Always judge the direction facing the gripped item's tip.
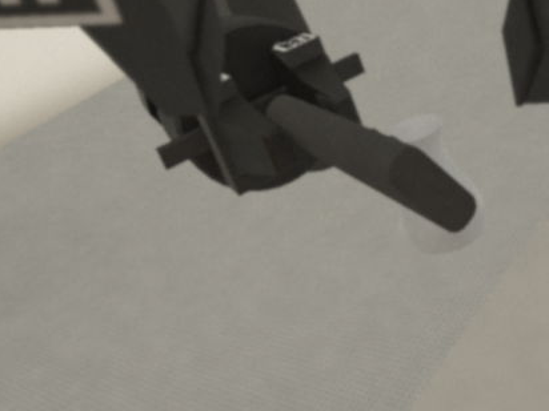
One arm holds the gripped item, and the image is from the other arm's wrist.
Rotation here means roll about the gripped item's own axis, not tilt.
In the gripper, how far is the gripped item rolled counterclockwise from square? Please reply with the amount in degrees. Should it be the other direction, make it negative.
27.4
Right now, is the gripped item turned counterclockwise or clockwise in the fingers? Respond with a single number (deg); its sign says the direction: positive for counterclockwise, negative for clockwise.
27.4
